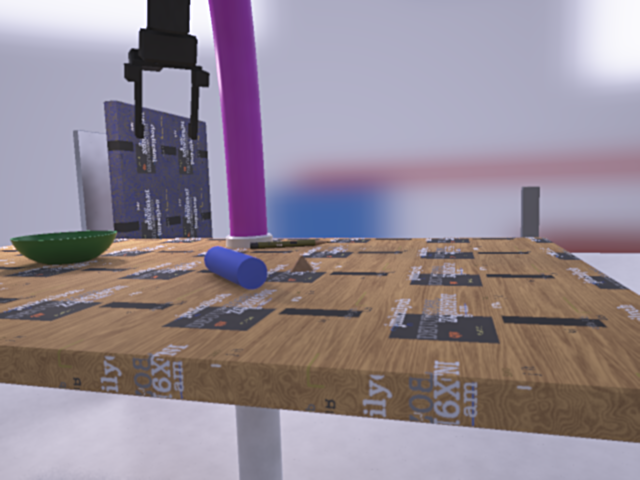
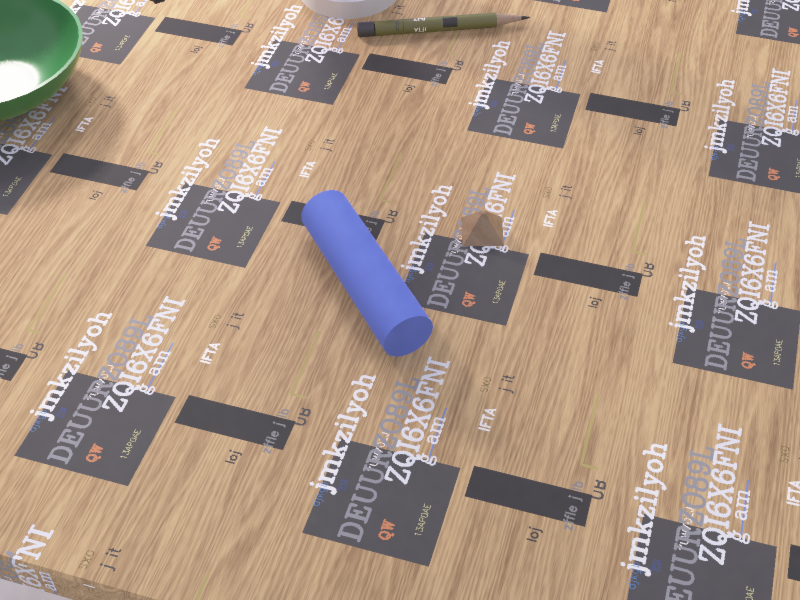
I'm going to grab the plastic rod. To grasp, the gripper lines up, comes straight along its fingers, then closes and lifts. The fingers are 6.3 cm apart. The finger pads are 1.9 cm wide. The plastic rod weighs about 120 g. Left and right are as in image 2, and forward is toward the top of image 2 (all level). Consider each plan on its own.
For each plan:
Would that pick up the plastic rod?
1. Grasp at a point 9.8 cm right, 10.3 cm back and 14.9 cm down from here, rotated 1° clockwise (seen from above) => No.
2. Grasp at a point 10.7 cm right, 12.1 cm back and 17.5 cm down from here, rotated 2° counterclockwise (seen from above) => Yes.
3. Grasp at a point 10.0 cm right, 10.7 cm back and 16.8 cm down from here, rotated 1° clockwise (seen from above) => Yes.
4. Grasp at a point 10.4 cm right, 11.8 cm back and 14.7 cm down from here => No.
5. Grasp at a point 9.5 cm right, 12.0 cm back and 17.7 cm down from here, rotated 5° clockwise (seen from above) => Yes.
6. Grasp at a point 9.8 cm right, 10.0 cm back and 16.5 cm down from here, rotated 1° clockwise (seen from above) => Yes.
